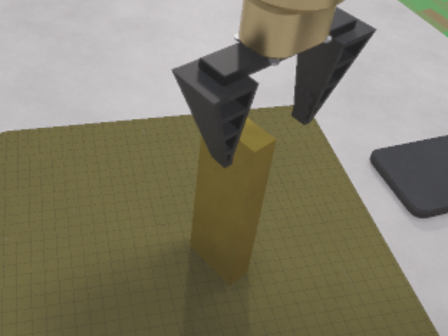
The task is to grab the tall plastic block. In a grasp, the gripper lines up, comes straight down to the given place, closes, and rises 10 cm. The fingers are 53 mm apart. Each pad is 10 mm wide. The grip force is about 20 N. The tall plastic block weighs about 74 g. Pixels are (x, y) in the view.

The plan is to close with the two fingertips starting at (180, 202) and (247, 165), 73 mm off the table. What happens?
It's held firmly, and lifts cleanly.
